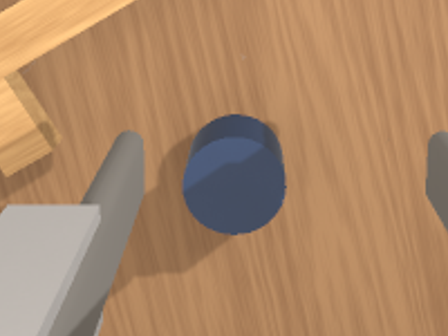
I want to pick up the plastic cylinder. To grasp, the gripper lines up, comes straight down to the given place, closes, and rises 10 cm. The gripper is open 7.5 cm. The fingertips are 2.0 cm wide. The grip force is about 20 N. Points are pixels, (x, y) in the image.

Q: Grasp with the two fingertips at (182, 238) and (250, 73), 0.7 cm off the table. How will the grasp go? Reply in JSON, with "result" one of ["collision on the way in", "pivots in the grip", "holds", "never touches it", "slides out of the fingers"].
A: {"result": "holds"}
